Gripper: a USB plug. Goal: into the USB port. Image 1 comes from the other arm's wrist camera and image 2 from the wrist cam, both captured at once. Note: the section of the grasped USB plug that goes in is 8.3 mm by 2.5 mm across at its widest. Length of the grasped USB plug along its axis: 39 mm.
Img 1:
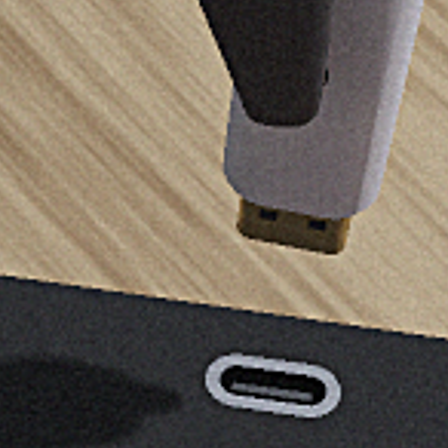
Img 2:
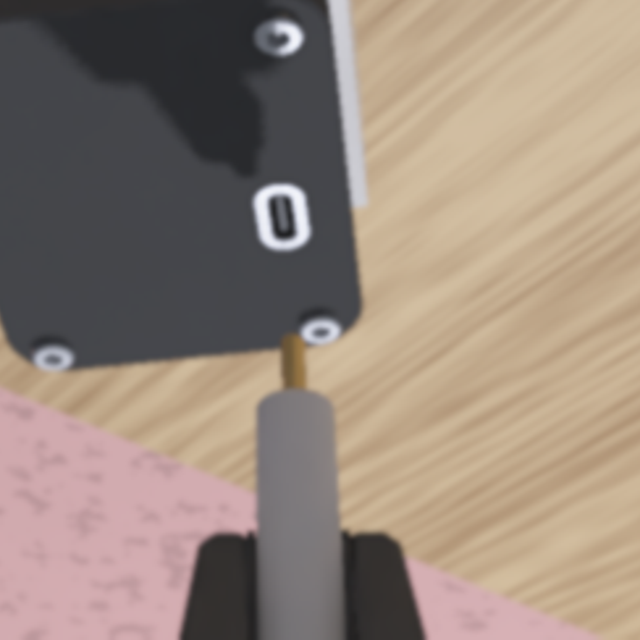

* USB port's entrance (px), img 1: (273, 385)
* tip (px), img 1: (290, 236)
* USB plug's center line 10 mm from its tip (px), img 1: (307, 145)
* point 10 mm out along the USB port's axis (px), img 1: (287, 307)
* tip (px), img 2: (293, 356)
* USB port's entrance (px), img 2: (282, 217)
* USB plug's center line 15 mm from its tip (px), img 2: (297, 495)
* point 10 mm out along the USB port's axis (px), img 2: (288, 292)
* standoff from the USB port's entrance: 18.2 mm
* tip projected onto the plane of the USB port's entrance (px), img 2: (281, 213)
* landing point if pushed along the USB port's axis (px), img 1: (263, 385)
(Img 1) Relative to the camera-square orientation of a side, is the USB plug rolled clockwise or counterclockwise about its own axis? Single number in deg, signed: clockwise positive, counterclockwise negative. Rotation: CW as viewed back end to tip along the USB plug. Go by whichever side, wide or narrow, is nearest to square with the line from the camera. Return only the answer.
2
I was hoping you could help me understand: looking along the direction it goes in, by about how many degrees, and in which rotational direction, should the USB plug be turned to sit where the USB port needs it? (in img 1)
4° counterclockwise
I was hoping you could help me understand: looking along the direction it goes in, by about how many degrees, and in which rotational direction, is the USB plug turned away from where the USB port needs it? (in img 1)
4° clockwise
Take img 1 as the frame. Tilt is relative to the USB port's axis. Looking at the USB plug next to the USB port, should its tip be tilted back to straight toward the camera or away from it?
Its tip should be tilted back toward the camera.
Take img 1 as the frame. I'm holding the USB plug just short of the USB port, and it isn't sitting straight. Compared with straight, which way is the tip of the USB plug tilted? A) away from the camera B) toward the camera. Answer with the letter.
A
